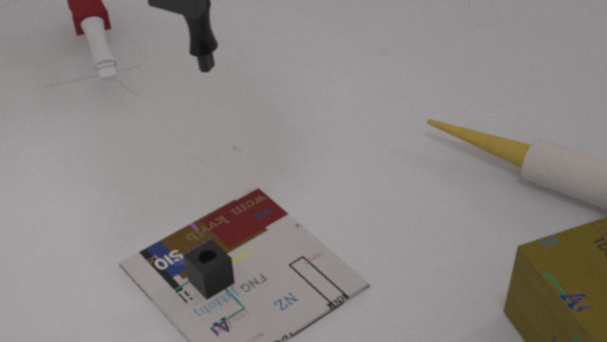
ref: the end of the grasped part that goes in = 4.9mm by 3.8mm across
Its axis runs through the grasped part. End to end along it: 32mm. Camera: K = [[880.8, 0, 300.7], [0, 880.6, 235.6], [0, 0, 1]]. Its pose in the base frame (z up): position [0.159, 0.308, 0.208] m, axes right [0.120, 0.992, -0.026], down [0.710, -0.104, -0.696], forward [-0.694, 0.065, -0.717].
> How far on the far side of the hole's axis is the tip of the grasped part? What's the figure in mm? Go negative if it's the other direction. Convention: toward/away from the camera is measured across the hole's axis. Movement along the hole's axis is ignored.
24.7
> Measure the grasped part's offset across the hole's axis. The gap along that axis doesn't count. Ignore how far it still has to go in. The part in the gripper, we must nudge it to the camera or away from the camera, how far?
To the camera, 24.7 mm.
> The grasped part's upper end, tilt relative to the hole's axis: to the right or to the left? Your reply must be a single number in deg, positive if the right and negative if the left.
-3
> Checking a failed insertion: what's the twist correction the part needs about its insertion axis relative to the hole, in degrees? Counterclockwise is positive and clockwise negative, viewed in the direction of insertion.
-29°
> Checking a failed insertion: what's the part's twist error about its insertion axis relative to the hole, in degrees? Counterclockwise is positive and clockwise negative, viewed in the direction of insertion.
29°
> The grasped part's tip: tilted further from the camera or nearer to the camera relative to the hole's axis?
Nearer
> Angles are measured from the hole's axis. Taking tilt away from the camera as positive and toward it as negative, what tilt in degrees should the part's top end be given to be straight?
-5°
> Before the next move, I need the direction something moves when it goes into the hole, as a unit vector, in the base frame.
[0.00, 0.00, -1.00]
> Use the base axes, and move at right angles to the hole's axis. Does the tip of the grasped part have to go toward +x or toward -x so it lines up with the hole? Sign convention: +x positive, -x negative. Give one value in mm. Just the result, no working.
25.0
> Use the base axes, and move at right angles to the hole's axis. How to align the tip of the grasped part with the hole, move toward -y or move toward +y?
-y
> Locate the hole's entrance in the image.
[207, 256]
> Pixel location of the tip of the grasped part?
[207, 68]
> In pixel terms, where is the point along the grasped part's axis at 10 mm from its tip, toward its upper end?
[201, 36]
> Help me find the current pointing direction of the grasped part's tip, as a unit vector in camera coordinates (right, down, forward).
[0.10, 0.75, 0.66]
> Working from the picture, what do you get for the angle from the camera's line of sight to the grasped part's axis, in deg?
60°
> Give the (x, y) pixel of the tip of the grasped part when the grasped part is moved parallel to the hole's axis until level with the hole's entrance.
[223, 198]
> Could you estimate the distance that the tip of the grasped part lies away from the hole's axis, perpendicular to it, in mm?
25.7 mm
